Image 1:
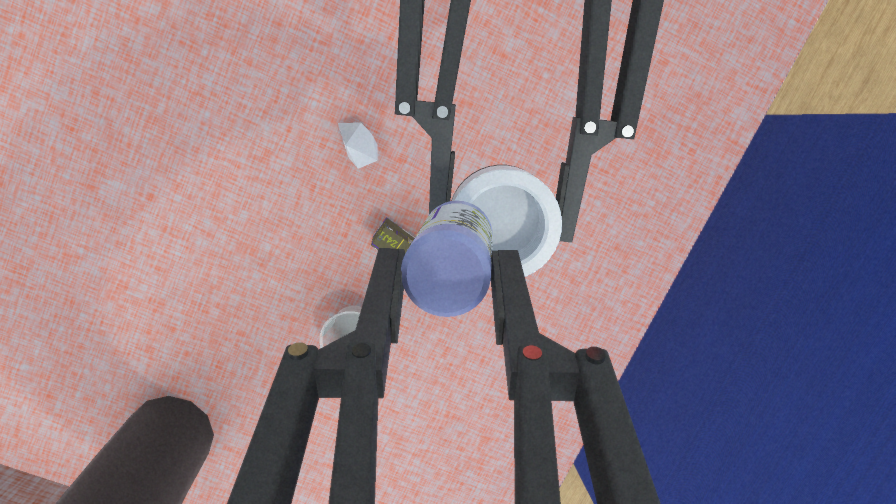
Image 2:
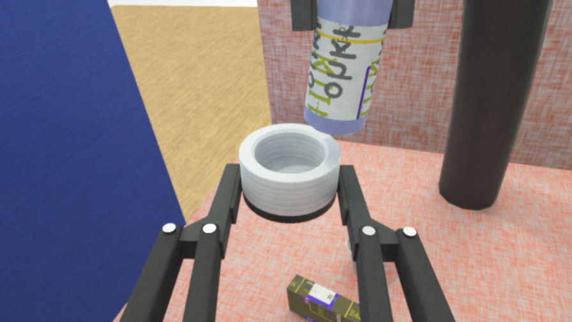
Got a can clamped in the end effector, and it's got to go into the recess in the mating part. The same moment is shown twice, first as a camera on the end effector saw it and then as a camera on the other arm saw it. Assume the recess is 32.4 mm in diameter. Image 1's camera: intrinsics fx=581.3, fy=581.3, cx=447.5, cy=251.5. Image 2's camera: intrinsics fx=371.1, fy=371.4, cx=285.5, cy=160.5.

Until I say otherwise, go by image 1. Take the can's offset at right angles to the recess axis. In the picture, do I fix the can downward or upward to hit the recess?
Fix it upward in the picture.
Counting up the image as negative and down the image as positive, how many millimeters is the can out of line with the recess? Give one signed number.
+0.7 mm
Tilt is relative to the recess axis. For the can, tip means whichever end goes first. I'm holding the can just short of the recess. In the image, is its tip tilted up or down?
Up
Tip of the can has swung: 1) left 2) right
2
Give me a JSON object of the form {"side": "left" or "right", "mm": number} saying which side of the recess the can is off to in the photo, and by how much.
{"side": "left", "mm": 18.9}
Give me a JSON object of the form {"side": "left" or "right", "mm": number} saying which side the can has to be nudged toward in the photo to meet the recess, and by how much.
{"side": "right", "mm": 18.9}
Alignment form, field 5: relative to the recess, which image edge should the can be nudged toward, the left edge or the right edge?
Right edge
